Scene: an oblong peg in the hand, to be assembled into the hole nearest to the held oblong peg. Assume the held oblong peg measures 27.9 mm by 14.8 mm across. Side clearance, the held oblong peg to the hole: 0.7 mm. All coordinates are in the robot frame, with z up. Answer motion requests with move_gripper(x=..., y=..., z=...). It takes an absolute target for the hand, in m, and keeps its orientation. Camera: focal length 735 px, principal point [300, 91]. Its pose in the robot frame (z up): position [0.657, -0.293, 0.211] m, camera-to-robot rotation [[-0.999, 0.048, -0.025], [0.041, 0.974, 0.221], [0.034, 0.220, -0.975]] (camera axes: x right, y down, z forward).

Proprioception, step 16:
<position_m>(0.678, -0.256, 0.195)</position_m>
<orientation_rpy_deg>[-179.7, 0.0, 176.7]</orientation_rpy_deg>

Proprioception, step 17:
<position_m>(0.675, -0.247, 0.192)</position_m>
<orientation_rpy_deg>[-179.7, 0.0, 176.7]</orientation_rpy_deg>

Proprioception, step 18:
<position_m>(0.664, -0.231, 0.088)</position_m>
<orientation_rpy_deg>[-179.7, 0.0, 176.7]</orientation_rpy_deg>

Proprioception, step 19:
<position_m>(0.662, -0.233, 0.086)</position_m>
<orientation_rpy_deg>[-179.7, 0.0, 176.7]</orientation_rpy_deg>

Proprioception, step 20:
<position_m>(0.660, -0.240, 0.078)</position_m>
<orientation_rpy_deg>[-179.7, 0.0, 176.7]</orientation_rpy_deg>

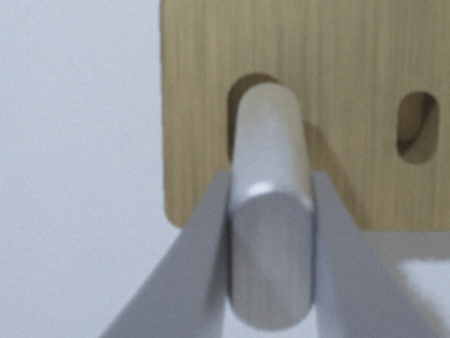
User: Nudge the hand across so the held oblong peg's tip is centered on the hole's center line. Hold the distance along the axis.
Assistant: move_gripper(x=0.663, y=-0.238, z=0.078)
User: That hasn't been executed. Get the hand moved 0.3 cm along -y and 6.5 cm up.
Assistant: move_gripper(x=0.660, y=-0.243, z=0.143)
